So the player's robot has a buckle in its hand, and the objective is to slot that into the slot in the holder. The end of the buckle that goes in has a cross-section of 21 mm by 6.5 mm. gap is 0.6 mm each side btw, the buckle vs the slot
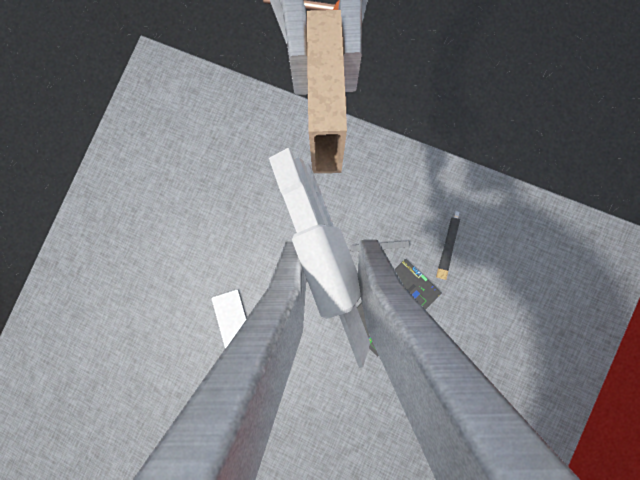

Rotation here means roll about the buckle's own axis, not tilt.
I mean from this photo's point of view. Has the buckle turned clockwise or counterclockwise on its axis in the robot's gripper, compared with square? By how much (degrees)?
counterclockwise, 17.0 degrees
